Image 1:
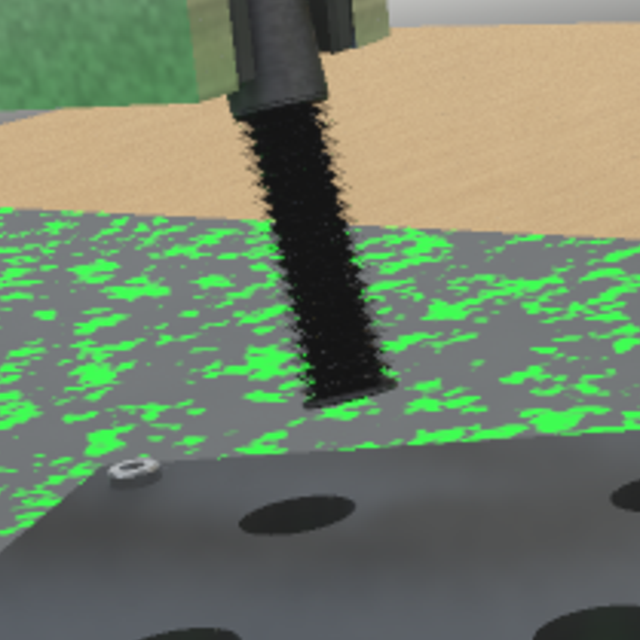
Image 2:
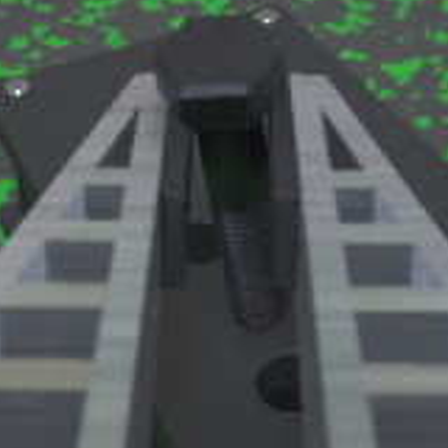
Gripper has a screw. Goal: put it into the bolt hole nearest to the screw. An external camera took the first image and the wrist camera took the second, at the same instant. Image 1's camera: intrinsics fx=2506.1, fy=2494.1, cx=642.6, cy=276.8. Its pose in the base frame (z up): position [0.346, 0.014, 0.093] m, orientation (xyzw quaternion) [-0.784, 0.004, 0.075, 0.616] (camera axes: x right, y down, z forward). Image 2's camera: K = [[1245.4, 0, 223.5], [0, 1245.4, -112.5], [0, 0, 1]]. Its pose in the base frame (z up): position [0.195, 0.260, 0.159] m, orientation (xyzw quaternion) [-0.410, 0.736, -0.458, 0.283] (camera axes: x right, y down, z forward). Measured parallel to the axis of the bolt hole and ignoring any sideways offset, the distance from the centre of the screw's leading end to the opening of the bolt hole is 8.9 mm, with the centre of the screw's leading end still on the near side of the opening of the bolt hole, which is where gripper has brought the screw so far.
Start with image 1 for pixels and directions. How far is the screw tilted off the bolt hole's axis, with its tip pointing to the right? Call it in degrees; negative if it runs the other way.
+4
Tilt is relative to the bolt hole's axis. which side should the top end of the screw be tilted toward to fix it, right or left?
right
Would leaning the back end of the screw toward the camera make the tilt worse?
No
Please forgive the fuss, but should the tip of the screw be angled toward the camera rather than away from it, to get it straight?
No
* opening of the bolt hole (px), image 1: (297, 515)
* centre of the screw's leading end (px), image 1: (351, 398)
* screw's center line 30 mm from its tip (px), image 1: (261, 24)
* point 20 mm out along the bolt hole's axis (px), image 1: (257, 270)
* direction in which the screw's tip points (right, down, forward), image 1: [0.23, 0.97, 0.05]
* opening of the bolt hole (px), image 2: (291, 383)
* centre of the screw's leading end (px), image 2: (260, 307)
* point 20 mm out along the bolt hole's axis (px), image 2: (288, 261)
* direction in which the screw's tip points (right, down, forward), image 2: [0.12, 0.80, 0.58]
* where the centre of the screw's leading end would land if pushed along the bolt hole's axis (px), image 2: (262, 358)
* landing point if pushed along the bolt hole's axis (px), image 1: (368, 505)
